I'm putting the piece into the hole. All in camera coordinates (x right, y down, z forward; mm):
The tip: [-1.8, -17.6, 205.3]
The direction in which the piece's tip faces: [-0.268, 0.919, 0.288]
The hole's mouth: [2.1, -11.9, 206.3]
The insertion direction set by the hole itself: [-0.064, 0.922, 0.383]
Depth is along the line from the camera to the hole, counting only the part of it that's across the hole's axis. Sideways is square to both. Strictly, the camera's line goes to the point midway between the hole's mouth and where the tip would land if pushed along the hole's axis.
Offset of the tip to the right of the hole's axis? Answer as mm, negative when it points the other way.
-4.3
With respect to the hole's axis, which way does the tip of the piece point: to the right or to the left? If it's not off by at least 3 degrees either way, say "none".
left
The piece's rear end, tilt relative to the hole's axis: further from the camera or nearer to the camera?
further
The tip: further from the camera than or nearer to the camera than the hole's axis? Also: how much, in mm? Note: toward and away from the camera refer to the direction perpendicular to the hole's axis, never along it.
1.2 mm further
